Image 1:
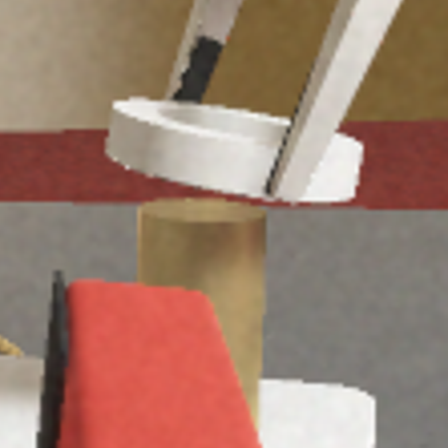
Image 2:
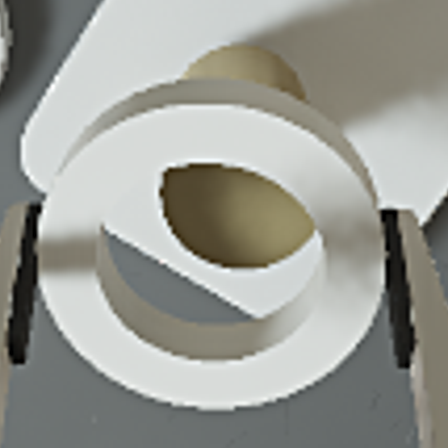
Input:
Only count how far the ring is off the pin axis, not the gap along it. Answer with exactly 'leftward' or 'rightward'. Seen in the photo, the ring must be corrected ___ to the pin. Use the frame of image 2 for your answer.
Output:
rightward
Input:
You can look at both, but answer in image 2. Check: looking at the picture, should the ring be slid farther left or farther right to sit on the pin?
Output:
Farther right
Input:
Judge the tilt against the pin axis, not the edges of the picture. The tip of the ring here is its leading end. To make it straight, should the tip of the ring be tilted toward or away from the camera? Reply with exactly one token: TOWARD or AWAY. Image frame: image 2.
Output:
AWAY
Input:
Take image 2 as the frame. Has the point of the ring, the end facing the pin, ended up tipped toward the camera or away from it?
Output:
Toward the camera
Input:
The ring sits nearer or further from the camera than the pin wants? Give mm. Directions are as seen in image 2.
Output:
Further, 2.9 mm.
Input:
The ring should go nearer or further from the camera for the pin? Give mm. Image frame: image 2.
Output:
Nearer, 2.9 mm.
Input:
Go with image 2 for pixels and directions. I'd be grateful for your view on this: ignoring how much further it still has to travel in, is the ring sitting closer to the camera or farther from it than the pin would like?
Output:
farther
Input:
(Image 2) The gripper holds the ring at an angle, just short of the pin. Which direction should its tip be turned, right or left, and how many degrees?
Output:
Left, 3 degrees
